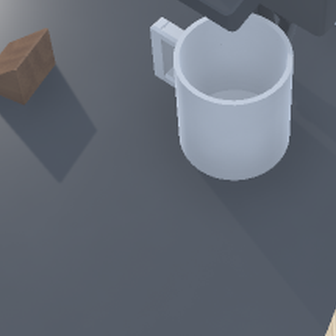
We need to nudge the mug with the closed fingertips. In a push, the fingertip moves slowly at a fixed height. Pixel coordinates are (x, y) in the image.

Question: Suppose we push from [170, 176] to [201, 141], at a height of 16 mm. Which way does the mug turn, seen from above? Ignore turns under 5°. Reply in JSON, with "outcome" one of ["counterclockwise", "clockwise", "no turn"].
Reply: {"outcome": "no turn"}
